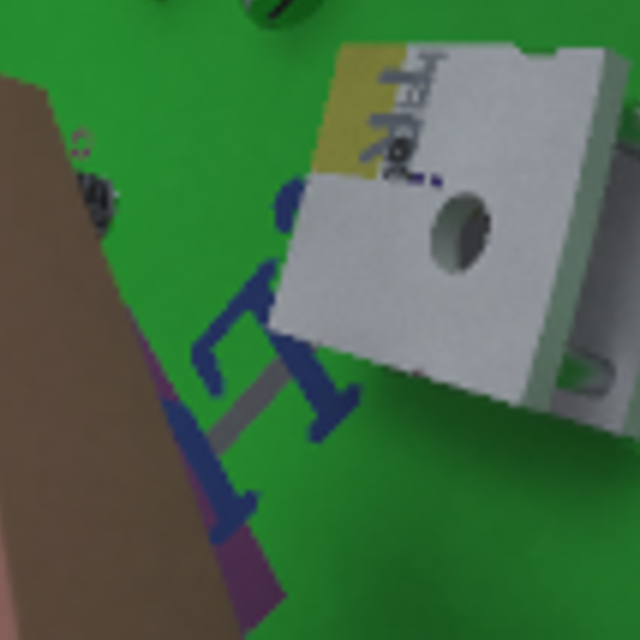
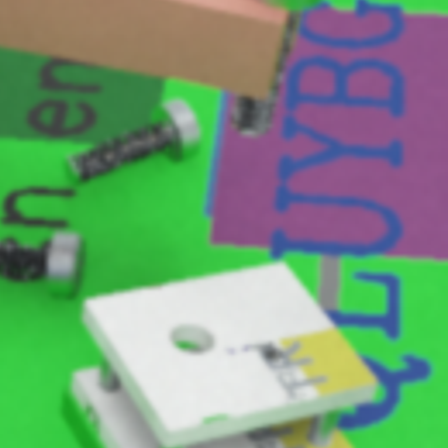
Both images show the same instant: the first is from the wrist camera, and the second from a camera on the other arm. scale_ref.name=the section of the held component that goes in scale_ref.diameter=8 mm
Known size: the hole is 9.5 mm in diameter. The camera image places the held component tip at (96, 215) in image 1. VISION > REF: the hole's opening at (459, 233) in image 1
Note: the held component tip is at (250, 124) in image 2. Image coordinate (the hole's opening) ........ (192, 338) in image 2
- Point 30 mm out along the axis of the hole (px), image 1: (266, 159)

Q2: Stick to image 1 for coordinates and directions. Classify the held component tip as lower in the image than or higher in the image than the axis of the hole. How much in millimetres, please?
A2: Lower, 10.9 mm

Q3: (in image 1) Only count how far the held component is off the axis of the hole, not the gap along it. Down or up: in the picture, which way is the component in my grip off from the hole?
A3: down
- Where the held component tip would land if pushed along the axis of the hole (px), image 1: (383, 306)

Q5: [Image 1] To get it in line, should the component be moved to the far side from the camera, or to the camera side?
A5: To the camera side, 8.4 mm.

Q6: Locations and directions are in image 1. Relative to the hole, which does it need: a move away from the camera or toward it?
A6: toward
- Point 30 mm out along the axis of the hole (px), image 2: (219, 216)
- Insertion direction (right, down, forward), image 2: [-0.12, 0.73, 0.68]
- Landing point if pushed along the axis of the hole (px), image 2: (210, 299)
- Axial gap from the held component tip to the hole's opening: 42.3 mm

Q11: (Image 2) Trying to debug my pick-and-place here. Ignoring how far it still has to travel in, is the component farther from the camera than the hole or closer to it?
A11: Farther

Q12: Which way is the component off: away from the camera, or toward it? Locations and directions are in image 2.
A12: away
